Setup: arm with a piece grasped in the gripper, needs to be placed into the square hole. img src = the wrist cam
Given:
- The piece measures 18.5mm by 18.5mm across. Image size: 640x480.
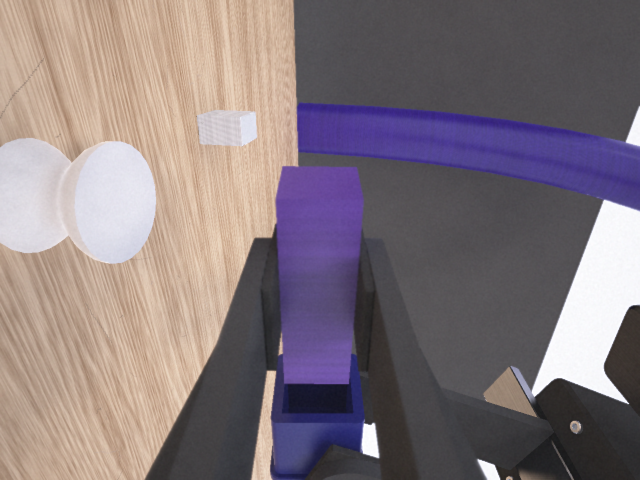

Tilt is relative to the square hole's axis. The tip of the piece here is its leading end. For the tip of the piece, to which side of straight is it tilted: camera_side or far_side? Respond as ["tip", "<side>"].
["tip", "far_side"]
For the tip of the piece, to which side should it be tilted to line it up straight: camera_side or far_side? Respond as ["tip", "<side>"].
["tip", "camera_side"]
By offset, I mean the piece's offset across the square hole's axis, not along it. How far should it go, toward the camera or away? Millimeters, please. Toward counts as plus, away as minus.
+1 mm
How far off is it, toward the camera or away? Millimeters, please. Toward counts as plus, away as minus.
-1 mm
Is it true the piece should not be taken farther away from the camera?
Yes
